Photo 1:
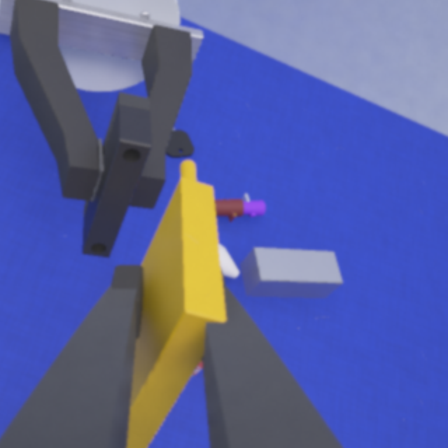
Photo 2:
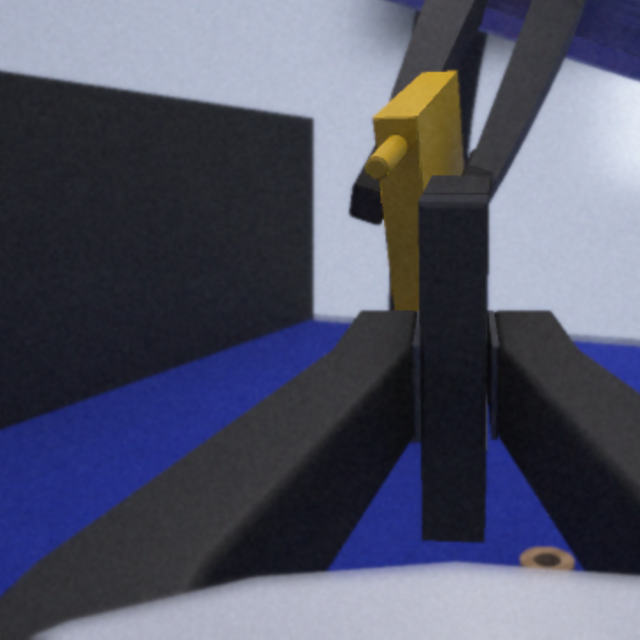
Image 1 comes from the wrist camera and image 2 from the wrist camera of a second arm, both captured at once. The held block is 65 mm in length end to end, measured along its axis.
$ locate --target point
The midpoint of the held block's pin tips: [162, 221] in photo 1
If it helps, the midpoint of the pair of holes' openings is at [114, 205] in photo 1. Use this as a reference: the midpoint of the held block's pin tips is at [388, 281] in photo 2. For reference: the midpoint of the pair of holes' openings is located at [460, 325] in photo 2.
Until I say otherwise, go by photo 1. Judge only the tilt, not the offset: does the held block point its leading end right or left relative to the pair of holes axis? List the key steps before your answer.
Leading end at [162, 221]
50 mm back along its center line: [160, 343]
If it were straight, that would be at [172, 364]
The difference has a component of 12.0 px left
At about 3.9 px/mm, that's 12.0 / 3.9 = 3.1 mm
Its back end leans asin(3.1 / 50) = 4° that way, so its leading end points right
=> right
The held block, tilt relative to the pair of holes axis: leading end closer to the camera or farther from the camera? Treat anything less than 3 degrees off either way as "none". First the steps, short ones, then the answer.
Leading end at [162, 221]
50 mm back along its center line: [160, 343]
If it were straight, that would be at [172, 364]
The difference has a component of 17.6 px closer to the camera
At about 1.99 px/mm, that's 17.6 / 1.99 = 8.8 mm
Its back end leans asin(8.8 / 50) = 10° that way, so its leading end points farther from the camera
=> farther
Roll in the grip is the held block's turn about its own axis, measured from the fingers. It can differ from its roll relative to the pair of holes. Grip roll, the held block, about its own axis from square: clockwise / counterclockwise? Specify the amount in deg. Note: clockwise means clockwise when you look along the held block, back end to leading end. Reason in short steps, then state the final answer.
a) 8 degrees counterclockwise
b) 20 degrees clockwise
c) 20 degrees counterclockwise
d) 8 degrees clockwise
Across its leading end, its midline runs from [155, 219] to [168, 223]
Square in the fingers, that would run from [155, 221] to [168, 221]
So it's rolled about 20° clockwise
=> b
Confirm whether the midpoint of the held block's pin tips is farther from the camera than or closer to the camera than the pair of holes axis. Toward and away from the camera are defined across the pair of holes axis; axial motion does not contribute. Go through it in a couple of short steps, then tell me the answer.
Photo 1: leading end at [162, 221], pair of holes at [114, 205]
Photo 2: leading end at [388, 281], pair of holes at [460, 325]
Let g be the gap along the axis, d the offset away from photo 1's camera, and s the offset to the right in photo 1
s ≈ 15.1 mm
In photo 1 it looks 5.2 mm out along the axis: 0.73 g + 0.69 d - 0.04 s = 5.2
In photo 2 it looks 6.4 mm out along the axis: 0.36 g - 0.92 d + 0.16 s = 6.4
Solving: g = 8.8 mm, d = -0.9 mm
=> closer
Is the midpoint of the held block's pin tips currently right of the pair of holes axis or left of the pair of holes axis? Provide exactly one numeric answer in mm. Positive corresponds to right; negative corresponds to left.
15.1
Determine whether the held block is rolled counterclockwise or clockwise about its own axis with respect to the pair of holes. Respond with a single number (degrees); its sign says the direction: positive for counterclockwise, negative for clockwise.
-3
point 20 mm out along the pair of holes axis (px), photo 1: [114, 253]
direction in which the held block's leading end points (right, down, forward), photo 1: [0.00, -0.62, 0.79]
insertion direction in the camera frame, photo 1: [-0.06, -0.75, 0.66]
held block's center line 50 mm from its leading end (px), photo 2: [437, 194]
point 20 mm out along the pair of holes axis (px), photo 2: [465, 290]
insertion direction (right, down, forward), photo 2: [-0.05, 0.22, -0.97]
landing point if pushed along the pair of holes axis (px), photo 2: [381, 295]
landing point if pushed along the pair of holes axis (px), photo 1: [160, 201]
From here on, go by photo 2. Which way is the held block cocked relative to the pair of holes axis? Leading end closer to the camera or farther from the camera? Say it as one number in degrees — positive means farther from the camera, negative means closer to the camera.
10
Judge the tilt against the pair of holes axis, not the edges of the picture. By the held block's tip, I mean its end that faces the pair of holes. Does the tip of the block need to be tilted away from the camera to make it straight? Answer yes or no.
no
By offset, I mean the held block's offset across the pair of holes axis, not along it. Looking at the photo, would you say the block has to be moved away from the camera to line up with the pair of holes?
Yes
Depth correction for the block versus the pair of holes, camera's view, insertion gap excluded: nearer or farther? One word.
farther
